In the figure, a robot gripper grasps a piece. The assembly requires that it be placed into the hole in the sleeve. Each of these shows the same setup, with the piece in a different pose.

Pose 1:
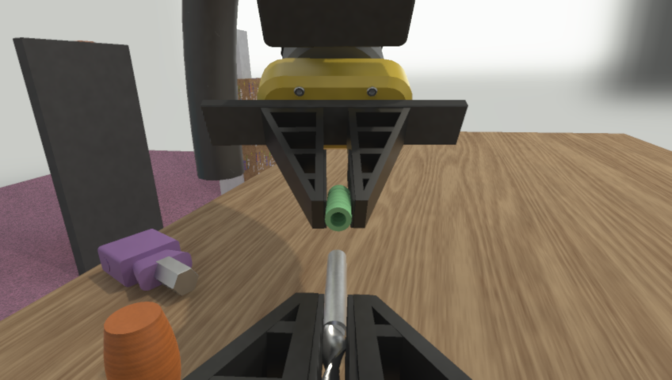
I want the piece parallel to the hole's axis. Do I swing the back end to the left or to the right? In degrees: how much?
0 deg
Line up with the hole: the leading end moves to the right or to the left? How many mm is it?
0.0 mm
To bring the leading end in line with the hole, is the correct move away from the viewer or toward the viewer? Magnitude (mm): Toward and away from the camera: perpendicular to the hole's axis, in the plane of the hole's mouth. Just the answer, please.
0.0 mm
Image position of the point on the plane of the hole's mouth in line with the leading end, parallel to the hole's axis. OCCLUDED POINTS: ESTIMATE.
(338, 219)
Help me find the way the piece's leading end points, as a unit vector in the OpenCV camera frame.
[0.02, -0.35, 0.94]
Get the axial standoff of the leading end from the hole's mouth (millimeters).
24.8

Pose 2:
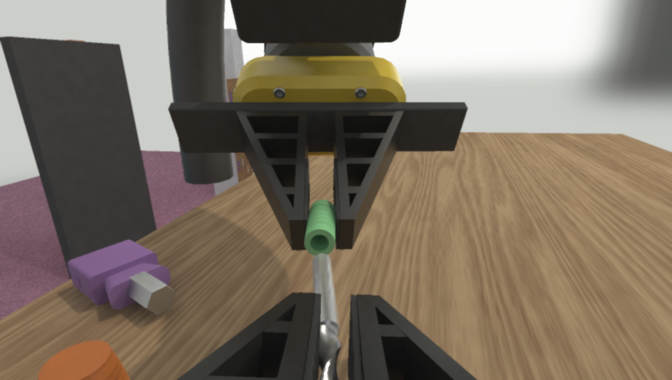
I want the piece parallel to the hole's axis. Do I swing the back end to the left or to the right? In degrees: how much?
5 deg left
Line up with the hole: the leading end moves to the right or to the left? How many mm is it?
1.1 mm left
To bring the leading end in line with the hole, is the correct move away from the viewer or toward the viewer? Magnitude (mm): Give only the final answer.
2.3 mm toward
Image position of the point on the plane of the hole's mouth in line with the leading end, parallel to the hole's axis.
(322, 250)
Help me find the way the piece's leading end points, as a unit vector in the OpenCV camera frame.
[-0.08, -0.31, 0.95]
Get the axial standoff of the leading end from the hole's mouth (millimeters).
6.1

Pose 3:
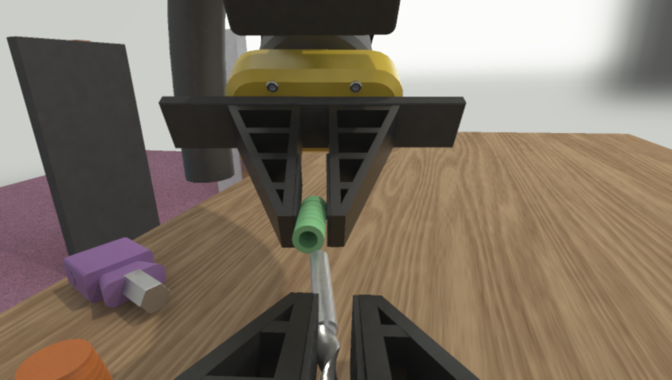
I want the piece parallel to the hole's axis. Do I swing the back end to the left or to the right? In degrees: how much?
6 deg left
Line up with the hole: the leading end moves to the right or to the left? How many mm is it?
3.7 mm left
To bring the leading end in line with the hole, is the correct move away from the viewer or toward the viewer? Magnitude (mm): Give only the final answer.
3.5 mm toward
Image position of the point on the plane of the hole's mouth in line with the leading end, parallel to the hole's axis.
(319, 252)
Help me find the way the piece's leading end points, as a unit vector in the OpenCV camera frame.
[-0.09, -0.35, 0.93]
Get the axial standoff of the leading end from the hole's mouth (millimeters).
2.7

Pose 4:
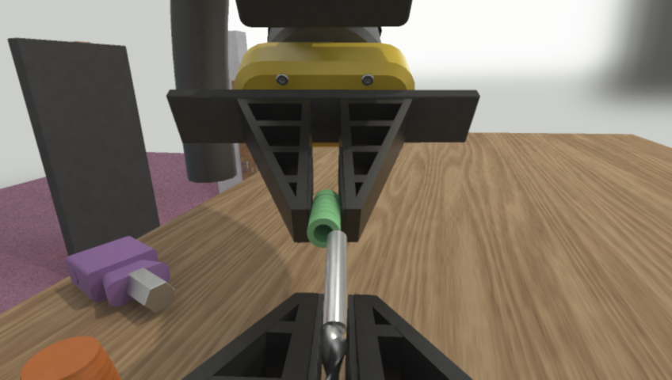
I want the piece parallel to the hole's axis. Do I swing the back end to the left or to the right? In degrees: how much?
1 deg left
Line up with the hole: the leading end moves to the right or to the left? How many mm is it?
3.7 mm left
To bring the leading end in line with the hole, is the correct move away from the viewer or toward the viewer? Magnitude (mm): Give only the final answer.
0.4 mm toward
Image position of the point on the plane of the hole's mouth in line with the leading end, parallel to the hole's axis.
(336, 235)
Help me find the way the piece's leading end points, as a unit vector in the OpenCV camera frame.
[0.02, -0.55, 0.84]
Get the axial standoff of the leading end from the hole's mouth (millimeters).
0.6

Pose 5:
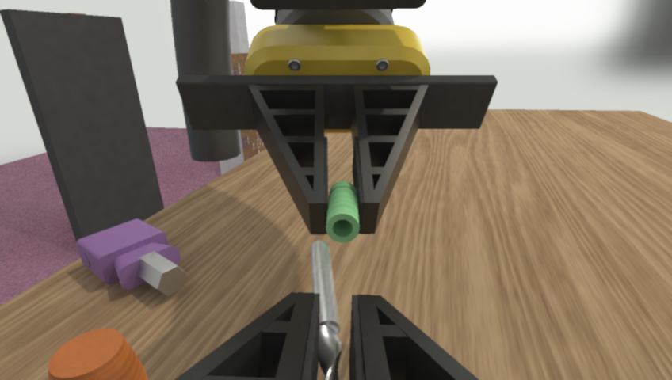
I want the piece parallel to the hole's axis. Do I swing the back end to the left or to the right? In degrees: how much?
7 deg left
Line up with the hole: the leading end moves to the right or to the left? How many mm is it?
6.0 mm right
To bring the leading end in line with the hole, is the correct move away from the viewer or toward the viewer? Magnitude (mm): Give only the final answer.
5.9 mm toward
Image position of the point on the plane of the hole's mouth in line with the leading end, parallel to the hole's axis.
(319, 245)
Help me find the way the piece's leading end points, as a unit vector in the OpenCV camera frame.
[-0.10, -0.45, 0.89]
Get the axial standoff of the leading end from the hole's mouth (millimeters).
0.9
